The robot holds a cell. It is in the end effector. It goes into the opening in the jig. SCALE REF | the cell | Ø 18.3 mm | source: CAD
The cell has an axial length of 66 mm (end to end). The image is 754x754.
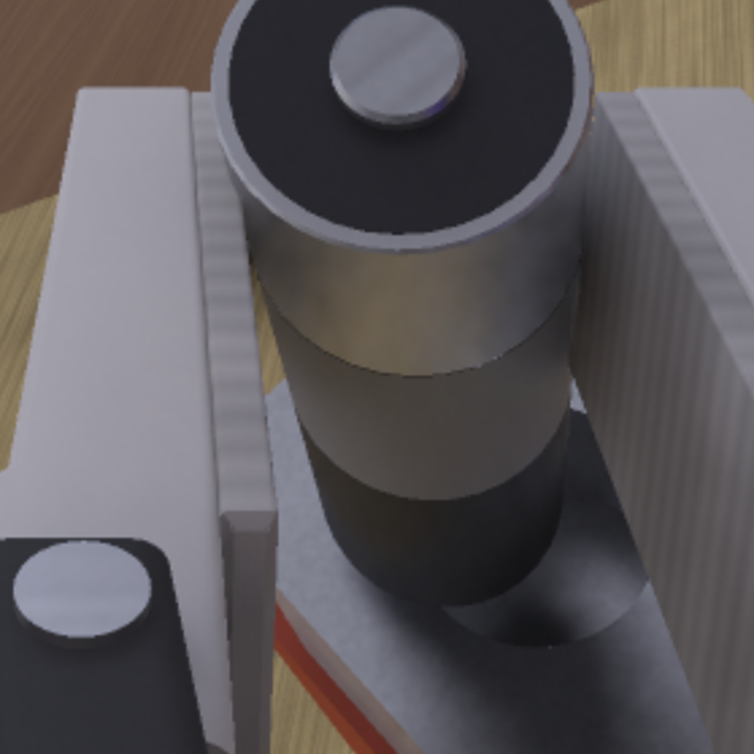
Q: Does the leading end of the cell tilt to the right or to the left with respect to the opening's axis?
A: Left
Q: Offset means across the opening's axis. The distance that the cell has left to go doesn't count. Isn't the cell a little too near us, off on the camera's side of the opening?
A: No
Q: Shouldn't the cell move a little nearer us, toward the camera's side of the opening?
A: Yes
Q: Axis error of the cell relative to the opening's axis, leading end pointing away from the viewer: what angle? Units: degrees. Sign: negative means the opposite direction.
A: 8
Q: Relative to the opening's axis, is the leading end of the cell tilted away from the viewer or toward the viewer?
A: Away
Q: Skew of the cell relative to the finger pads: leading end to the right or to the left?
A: Right
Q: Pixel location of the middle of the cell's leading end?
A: [440, 484]
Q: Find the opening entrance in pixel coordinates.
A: [531, 519]
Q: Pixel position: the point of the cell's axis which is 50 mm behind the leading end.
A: [412, 206]
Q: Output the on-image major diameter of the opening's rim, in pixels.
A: 256 px
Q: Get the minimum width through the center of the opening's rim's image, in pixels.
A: 244 px
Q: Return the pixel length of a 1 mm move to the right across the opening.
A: 13.3
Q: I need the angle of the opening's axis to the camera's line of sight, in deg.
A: 23°
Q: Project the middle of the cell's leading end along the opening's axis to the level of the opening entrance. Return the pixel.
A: [445, 497]
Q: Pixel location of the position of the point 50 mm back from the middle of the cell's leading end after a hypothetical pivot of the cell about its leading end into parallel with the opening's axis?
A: [299, 126]
